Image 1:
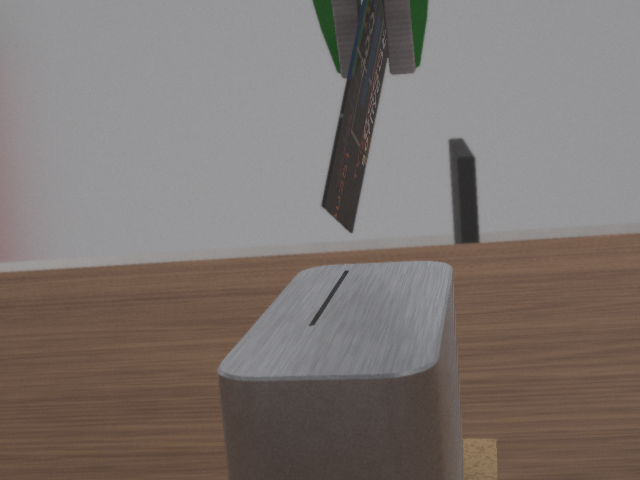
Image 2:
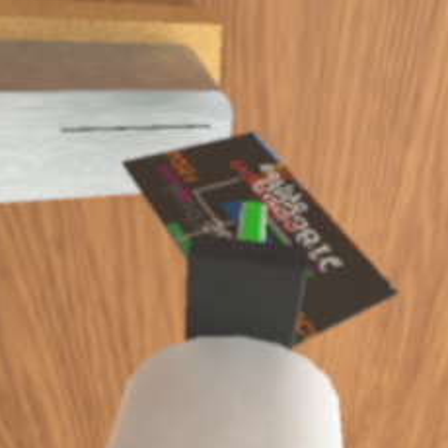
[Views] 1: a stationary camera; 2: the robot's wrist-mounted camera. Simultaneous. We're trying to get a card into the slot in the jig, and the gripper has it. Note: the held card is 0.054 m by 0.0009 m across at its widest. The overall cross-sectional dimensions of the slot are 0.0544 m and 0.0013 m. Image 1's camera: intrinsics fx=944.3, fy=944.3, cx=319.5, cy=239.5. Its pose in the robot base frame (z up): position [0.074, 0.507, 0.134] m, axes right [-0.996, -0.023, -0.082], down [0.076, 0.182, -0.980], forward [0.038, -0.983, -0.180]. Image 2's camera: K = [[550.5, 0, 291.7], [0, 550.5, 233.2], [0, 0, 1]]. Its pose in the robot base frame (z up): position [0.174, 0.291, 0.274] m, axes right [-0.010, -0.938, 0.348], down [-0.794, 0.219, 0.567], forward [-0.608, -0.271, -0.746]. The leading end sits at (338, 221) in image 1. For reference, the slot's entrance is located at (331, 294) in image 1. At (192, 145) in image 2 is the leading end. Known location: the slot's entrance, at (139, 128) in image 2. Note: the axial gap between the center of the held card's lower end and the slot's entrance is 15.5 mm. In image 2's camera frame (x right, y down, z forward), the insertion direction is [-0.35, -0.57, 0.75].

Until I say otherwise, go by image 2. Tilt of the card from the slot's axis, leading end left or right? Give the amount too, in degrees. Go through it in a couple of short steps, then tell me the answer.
Leading end at (192, 145)
50 mm back along its center line: (267, 240)
If it were straight, that would be at (228, 221)
The difference has a component of 32.5 px right
At about 3.25 px/mm, that's 32.5 / 3.25 = 10.0 mm
Its rear end leans asin(10.0 / 50) = 12° that way, so its leading end points left
=> Left, 12°
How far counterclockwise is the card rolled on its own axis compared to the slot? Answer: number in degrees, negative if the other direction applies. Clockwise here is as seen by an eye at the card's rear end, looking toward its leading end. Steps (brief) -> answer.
Across its leading end, its midline runs from (124, 161) to (250, 132)
Matched to the slot, that would run from (124, 161) to (250, 132)
So it's rolled about 0°
=> 0
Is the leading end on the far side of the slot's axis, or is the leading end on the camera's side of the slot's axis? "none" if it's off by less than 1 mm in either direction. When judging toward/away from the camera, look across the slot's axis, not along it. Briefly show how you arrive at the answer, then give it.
Image 2: leading end at (192, 145), slot at (139, 128)
Image 1: leading end at (338, 221), slot at (331, 294)
Let g be the gap along the axis, d the offset away from image 2's camera, and s the offset to the right in image 2
s ≈ 15.5 mm
In image 2 it looks 11.0 mm out along the axis: 0.43 g + 0.9 d - 0.07 s = 11.0
In image 1 it looks 18.9 mm out along the axis: 0.97 g + 0.04 d + 0.23 s = 18.9
Solving: g = 15.6 mm, d = 6.0 mm
=> Far side
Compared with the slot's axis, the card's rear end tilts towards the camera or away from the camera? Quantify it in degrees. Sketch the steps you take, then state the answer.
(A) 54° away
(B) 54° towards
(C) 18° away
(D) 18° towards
Leading end at (192, 145)
50 mm back along its center line: (267, 240)
If it were straight, that would be at (228, 221)
The difference has a component of 39.5 px away from the camera
At about 2.52 px/mm, that's 39.5 / 2.52 = 15.7 mm
Its rear end leans asin(15.7 / 50) = 18° that way, so its leading end points towards the camera
=> C
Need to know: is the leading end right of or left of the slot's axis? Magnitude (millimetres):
Right, 15.5 mm
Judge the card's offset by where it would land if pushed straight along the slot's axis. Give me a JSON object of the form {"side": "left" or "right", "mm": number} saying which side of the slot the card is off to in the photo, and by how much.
{"side": "right", "mm": 15.5}
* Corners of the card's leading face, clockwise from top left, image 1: (321, 207), (325, 207), (352, 233), (349, 232)
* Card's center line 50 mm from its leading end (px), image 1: (375, 36)
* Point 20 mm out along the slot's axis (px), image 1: (324, 214)
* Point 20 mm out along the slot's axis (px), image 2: (147, 152)
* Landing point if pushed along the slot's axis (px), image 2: (183, 127)
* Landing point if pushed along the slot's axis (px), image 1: (343, 279)
